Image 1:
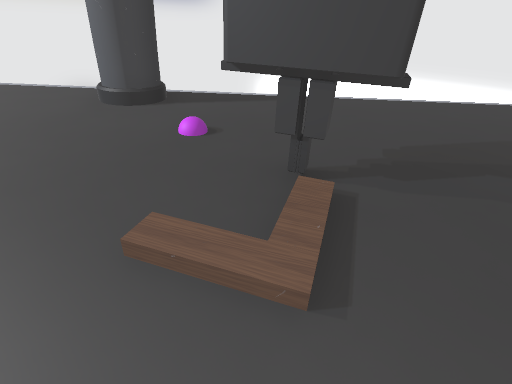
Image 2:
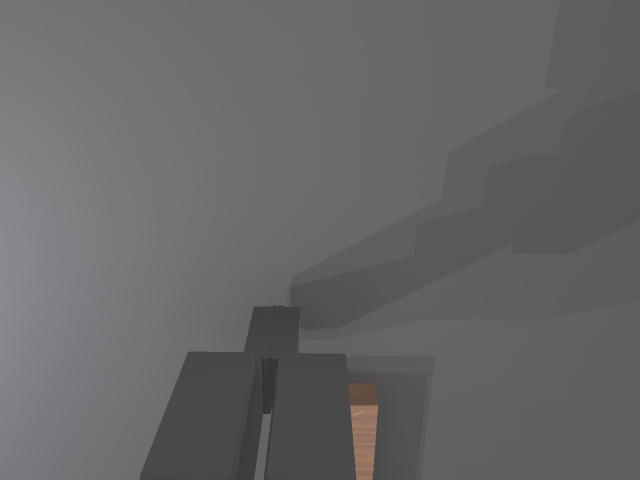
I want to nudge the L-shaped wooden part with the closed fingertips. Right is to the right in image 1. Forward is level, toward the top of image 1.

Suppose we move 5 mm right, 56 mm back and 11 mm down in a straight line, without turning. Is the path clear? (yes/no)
no
